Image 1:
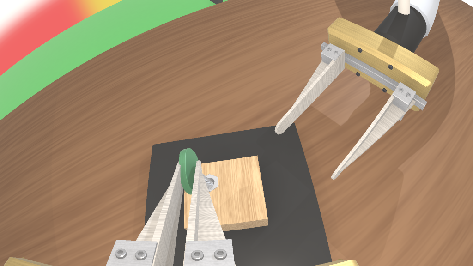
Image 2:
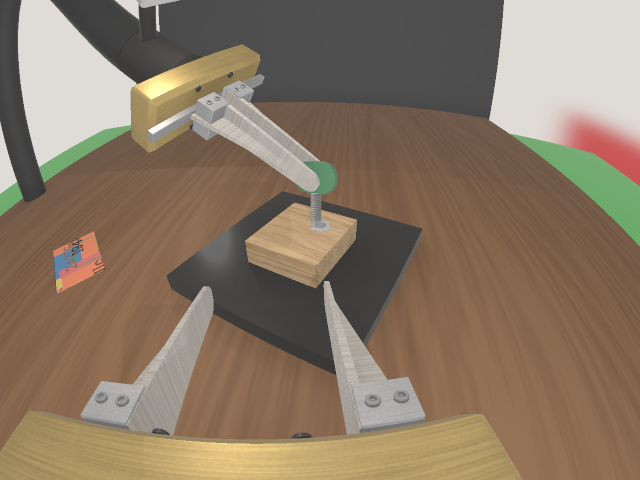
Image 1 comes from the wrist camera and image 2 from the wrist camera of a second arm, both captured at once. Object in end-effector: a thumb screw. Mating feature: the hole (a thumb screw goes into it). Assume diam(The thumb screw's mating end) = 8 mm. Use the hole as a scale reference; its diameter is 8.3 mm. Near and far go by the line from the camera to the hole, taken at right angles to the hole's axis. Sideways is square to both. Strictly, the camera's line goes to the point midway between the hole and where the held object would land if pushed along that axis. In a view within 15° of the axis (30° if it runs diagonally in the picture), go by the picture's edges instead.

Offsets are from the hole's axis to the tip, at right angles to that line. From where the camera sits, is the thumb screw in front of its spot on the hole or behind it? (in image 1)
in front
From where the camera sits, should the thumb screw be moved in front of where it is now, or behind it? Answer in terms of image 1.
behind
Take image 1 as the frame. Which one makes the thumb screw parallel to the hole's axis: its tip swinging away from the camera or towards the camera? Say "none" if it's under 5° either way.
none
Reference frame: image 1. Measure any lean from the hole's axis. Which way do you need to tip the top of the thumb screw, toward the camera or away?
away
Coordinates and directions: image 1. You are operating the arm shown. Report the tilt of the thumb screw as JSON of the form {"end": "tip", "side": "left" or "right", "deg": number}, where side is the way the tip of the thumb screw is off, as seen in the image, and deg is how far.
{"end": "tip", "side": "right", "deg": 13}
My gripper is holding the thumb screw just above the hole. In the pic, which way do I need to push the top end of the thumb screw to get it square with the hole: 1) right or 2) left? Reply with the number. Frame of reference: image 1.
1
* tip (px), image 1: [209, 184]
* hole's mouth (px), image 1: [209, 182]
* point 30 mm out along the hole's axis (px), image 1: [200, 163]
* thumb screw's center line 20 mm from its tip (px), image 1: [198, 176]
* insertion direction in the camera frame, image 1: [0.13, 0.61, 0.78]
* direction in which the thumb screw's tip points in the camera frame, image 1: [0.30, 0.48, 0.82]
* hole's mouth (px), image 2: [320, 224]
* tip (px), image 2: [316, 220]
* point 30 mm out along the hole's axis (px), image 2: [320, 188]
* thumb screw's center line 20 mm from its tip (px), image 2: [315, 194]
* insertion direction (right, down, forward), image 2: [-0.01, 0.81, 0.59]
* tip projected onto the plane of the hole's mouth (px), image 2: [316, 223]
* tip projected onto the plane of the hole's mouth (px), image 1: [209, 186]
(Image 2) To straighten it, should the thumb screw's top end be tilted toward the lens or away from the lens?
Toward the lens, 13 degrees.
